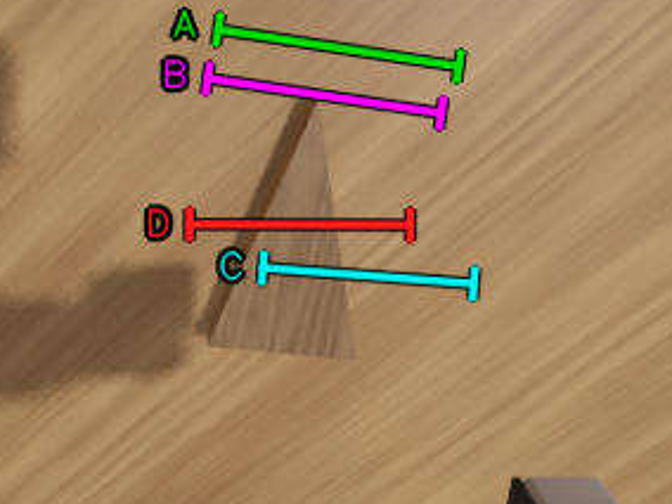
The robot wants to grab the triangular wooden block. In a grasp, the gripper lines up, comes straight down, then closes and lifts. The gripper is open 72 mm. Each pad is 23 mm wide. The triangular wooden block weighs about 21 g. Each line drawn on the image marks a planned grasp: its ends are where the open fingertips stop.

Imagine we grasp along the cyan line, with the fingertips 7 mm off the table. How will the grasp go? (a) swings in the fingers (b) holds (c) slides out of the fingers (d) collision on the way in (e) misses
d
